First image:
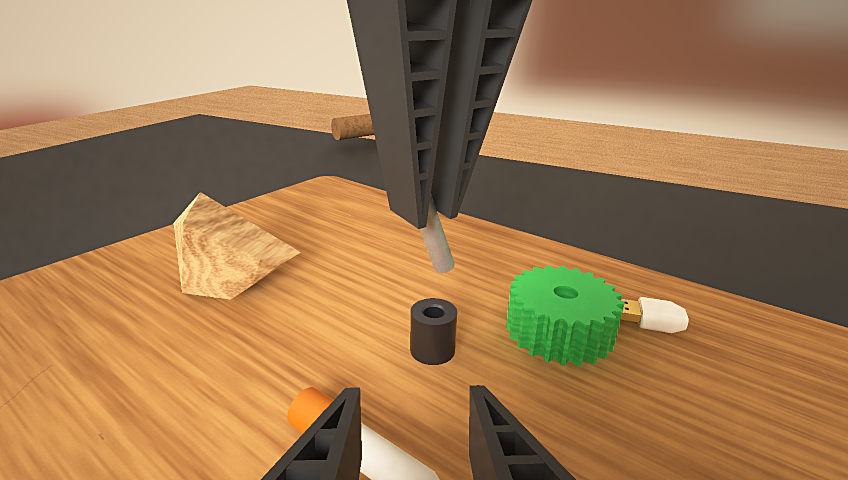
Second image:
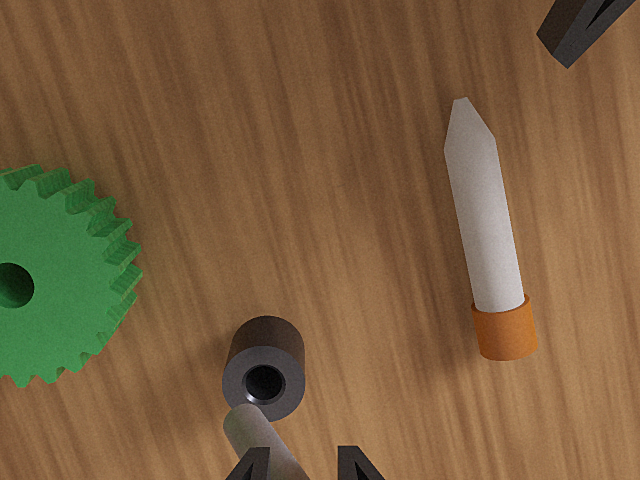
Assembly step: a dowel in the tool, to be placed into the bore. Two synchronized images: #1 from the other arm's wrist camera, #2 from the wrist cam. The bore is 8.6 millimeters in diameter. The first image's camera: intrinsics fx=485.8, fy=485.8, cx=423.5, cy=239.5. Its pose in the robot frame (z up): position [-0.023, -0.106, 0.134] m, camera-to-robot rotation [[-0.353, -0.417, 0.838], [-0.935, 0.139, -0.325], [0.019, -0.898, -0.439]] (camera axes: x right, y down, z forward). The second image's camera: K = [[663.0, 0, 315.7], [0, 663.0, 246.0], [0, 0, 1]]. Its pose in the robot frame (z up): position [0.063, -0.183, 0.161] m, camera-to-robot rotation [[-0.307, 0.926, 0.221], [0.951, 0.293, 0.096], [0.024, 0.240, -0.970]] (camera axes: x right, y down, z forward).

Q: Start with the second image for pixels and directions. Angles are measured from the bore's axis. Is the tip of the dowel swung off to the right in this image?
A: No.
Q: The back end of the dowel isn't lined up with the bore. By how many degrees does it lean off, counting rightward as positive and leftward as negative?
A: +22°
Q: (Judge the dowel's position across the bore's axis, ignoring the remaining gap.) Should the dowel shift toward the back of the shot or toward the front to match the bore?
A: Toward the back
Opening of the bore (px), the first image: [433, 310]
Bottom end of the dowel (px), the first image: [444, 265]
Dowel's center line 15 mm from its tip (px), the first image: [434, 237]
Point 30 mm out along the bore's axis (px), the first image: [436, 245]
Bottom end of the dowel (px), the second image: [243, 422]
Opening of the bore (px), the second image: [263, 384]
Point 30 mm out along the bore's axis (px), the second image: [255, 455]
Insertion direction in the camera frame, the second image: [-0.02, -0.24, 0.97]
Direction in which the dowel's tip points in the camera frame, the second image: [-0.40, -0.23, 0.89]
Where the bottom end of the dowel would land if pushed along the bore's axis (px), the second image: [250, 376]
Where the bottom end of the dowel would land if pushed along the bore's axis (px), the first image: [442, 310]
